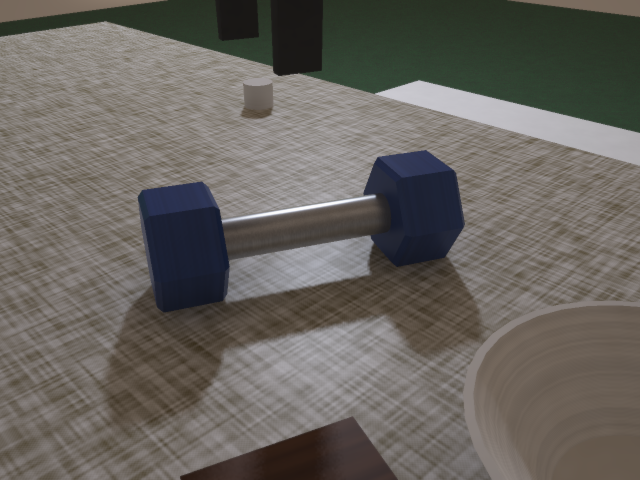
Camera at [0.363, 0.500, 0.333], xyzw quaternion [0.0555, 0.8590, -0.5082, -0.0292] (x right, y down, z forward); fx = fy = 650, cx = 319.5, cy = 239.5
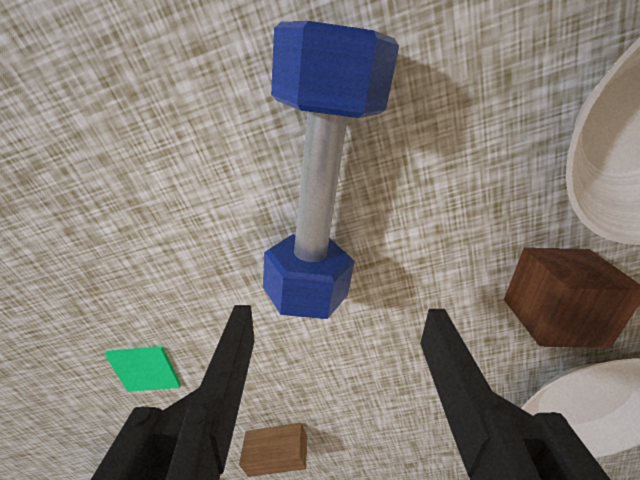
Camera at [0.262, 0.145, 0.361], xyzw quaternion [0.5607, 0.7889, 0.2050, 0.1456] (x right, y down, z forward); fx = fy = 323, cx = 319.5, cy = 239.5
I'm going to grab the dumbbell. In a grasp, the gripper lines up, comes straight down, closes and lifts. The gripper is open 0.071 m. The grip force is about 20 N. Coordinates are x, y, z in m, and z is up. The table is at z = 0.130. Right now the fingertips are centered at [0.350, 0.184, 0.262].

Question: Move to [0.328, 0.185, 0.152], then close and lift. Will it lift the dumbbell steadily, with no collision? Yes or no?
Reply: Yes

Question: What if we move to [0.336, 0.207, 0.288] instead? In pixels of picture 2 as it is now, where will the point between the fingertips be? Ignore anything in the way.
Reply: [423, 368]

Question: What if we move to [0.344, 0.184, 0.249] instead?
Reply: [342, 294]

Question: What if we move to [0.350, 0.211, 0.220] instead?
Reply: [380, 282]

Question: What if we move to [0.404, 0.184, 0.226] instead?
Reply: [303, 346]

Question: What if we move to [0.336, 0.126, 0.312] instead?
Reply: [135, 376]

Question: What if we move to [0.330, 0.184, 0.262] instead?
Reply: [357, 289]

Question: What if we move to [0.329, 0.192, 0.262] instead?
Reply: [376, 292]

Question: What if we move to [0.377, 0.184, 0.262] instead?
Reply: [317, 367]
